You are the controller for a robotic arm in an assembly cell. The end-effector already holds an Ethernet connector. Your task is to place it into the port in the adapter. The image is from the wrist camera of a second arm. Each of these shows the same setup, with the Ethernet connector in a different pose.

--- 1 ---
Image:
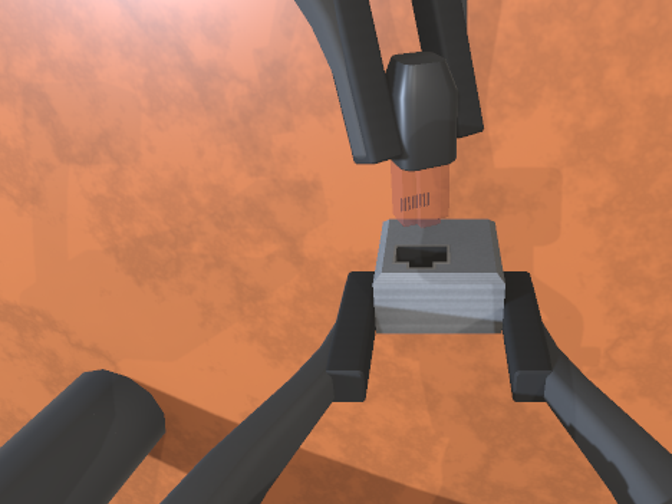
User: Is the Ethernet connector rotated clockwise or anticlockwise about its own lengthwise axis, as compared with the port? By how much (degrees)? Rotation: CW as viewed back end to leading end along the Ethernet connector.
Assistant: 26.5 degrees anticlockwise

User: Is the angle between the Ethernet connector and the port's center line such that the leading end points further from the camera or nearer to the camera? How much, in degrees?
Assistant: 0.0 degrees

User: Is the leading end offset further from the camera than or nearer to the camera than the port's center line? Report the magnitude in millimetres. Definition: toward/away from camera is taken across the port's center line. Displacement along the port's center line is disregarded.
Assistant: 5 mm further

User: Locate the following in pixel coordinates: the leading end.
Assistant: (420, 216)

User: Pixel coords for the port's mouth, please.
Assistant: (421, 254)

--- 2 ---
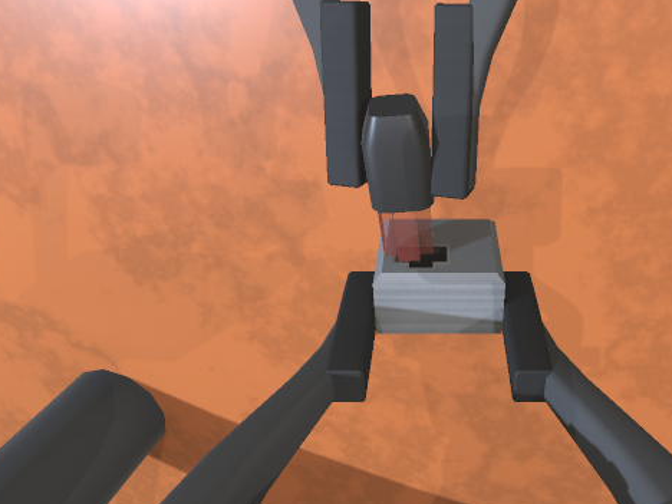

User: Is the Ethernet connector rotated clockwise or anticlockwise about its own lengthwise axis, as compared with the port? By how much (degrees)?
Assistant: 2.5 degrees anticlockwise

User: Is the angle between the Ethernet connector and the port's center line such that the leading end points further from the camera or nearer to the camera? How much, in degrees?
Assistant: 8.1 degrees further

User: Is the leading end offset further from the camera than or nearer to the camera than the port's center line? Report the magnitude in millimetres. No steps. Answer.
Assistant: 2 mm further

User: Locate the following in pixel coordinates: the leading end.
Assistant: (409, 246)

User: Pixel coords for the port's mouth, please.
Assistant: (421, 254)

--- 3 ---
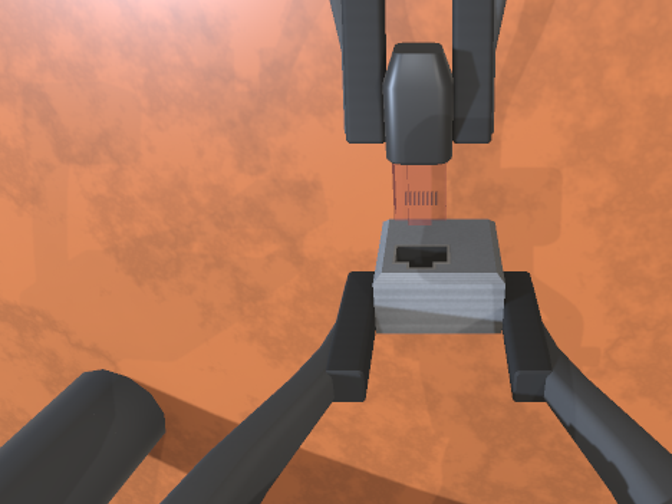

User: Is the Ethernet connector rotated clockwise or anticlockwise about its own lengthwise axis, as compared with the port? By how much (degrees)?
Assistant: 0.0 degrees

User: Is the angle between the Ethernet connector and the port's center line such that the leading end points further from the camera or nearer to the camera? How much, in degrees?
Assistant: 0.0 degrees

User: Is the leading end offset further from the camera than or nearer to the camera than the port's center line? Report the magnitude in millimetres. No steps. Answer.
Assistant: 0 mm

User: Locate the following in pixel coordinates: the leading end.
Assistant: (420, 214)

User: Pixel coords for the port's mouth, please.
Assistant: (421, 254)

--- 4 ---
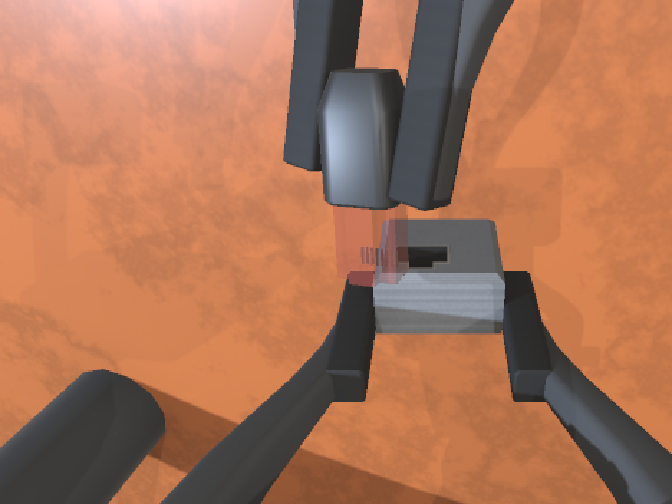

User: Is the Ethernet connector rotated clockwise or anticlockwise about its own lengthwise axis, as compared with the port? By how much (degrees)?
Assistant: 16.1 degrees clockwise

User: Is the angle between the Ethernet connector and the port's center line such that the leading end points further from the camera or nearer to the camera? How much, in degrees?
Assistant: 10.6 degrees nearer

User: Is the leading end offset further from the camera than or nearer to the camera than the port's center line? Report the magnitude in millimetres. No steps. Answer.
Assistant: 26 mm nearer

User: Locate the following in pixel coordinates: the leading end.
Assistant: (373, 274)

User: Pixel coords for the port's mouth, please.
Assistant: (421, 254)
